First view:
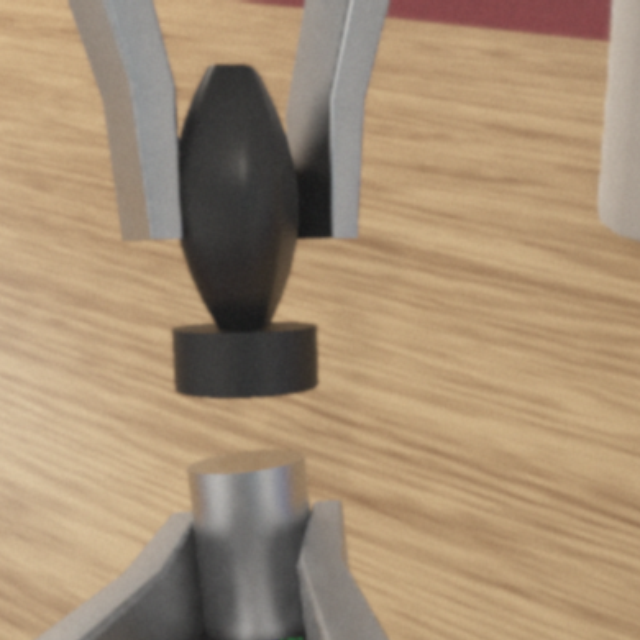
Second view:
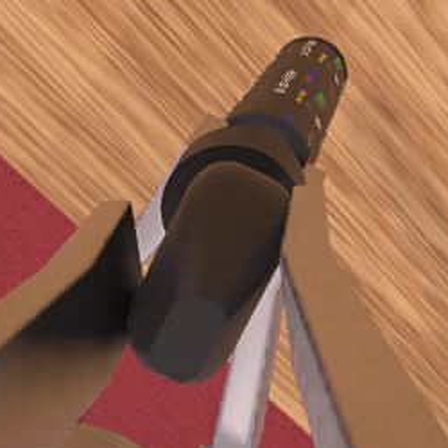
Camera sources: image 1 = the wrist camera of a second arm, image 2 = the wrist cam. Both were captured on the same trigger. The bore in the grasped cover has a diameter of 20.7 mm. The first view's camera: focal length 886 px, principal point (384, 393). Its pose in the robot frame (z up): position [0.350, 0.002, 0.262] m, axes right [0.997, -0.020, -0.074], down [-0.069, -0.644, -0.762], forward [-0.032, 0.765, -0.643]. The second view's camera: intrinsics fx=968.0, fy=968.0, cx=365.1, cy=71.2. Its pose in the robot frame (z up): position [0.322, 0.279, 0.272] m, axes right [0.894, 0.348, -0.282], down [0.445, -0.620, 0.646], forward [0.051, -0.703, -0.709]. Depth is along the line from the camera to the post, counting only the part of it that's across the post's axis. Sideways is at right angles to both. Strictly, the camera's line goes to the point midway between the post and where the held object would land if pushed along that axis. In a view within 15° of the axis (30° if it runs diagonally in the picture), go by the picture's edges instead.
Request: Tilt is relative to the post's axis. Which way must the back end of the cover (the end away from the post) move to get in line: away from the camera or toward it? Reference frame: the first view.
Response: Away from the camera
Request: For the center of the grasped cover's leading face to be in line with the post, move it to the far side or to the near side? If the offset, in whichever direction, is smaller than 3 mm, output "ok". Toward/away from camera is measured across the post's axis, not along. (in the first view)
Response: near side
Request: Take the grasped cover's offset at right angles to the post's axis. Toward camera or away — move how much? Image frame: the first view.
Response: 8.1 mm toward the camera.
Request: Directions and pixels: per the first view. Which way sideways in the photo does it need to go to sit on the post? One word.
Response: left
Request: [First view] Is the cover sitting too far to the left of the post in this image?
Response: No
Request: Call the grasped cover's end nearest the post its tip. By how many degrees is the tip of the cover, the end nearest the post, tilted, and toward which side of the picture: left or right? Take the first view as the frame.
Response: 4° to the left
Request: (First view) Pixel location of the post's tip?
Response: (246, 461)
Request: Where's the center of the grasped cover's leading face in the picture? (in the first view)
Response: (247, 387)
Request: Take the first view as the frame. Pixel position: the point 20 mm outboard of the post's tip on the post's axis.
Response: (233, 346)
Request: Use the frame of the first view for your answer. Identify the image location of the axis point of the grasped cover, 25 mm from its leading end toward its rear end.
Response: (242, 247)
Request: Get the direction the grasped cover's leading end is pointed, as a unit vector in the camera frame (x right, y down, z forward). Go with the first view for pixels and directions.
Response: [0.01, 0.99, 0.16]
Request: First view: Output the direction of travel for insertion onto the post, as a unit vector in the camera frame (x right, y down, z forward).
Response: [0.09, 0.99, 0.12]
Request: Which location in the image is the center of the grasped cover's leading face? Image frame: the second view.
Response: (239, 189)
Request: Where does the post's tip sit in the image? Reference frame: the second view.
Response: (233, 205)
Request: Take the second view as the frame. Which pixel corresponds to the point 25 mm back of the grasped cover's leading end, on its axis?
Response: (219, 245)
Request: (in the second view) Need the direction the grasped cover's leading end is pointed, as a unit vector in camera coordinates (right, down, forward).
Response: [0.01, -0.26, 0.97]
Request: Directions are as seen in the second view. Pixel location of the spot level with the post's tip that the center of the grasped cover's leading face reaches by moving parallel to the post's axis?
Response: (250, 170)
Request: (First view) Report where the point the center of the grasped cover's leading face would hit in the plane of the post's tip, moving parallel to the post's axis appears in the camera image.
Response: (254, 452)
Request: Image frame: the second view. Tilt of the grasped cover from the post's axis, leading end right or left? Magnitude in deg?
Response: 4 degrees left
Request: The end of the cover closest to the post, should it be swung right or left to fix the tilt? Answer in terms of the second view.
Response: It should be swung right.
